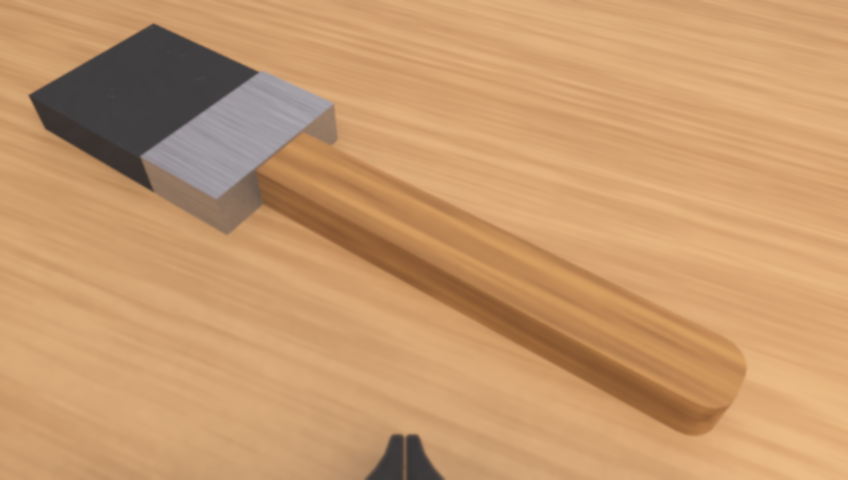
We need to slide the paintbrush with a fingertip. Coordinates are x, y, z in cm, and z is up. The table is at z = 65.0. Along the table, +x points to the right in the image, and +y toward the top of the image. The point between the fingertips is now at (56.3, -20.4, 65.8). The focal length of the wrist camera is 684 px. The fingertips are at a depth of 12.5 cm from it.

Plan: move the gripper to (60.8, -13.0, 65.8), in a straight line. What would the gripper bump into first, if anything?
The paintbrush

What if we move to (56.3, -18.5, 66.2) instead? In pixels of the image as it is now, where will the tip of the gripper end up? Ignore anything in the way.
(406, 362)

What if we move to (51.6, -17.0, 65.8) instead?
(187, 305)
